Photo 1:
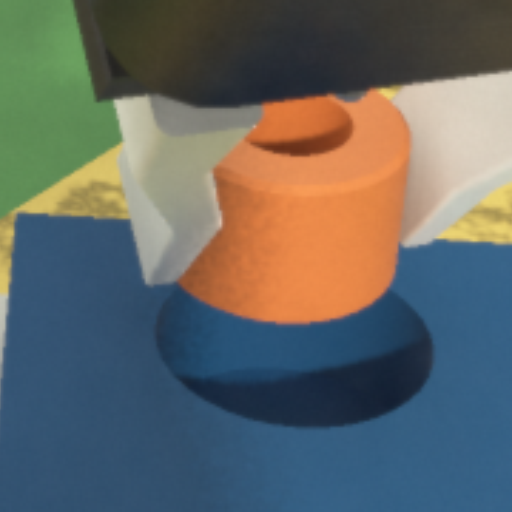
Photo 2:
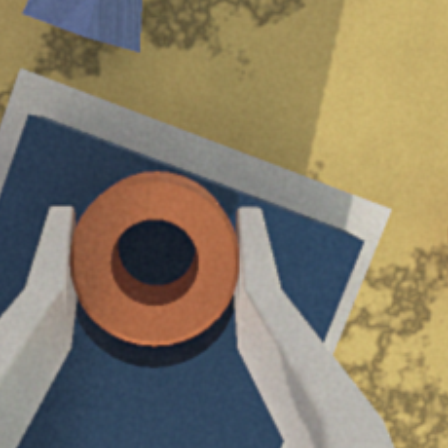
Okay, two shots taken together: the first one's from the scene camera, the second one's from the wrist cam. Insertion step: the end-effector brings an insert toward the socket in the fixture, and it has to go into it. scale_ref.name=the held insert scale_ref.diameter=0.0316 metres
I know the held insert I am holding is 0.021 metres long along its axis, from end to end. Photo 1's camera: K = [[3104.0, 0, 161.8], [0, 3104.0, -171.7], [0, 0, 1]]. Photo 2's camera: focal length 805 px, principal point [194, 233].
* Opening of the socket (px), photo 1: [294, 339]
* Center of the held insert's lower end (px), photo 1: [277, 252]
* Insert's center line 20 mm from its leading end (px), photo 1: [291, 125]
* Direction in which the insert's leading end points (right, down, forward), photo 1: [-0.07, 0.89, 0.45]
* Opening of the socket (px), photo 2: [154, 286]
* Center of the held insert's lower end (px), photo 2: [156, 247]
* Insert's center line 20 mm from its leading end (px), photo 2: [154, 262]
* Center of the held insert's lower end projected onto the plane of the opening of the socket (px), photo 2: [157, 242]
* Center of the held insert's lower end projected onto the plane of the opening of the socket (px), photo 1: [272, 297]

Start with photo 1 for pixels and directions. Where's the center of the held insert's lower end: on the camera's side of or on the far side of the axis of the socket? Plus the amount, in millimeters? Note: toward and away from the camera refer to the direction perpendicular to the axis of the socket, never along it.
Far side, 9.0 mm

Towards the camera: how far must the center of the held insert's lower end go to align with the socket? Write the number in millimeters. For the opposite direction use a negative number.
+9.0

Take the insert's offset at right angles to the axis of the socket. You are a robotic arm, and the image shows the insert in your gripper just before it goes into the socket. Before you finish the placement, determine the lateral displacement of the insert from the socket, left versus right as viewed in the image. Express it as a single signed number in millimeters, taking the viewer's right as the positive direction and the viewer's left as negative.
-3.5 mm
